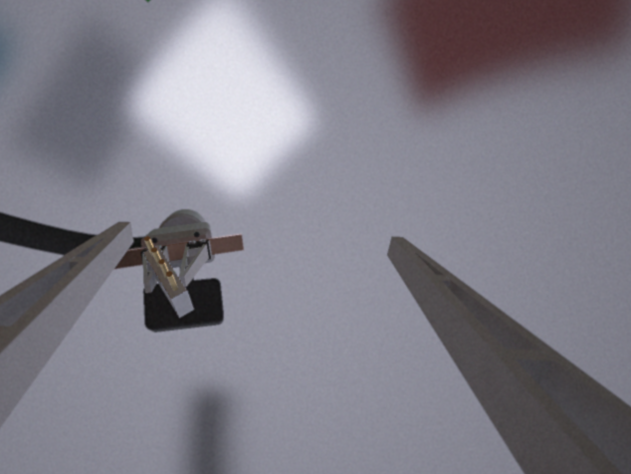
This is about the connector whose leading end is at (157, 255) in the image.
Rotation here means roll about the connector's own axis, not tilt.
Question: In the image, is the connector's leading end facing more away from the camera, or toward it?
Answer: Toward
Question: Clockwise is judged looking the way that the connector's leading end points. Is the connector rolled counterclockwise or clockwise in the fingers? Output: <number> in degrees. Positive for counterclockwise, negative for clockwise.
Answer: -23
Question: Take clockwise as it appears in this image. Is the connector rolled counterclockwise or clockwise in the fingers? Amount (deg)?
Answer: Counterclockwise, 23°
